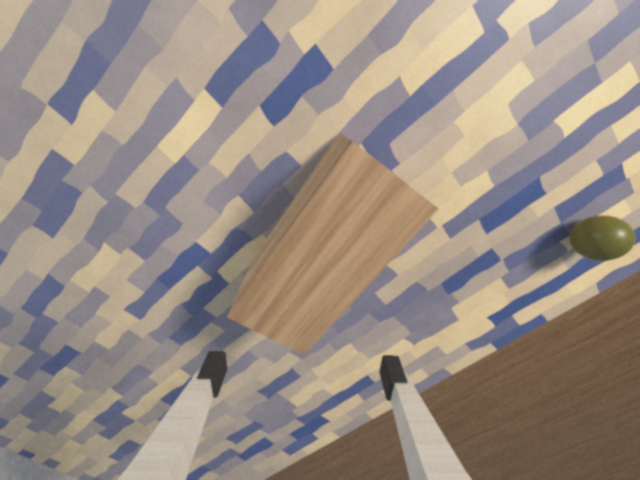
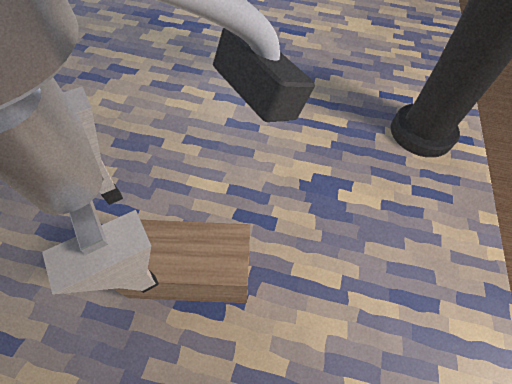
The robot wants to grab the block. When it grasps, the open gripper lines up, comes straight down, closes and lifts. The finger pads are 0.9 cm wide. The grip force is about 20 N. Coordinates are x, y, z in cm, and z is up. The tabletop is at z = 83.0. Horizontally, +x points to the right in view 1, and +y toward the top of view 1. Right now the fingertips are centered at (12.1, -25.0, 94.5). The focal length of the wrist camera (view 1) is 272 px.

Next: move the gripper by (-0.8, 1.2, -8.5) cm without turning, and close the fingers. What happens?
A finger hits the block on the way in.

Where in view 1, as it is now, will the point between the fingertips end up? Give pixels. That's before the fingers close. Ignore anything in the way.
(296, 253)

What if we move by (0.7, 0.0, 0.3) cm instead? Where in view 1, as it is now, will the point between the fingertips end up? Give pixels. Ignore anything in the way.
(319, 366)

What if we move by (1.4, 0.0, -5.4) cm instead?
(329, 292)
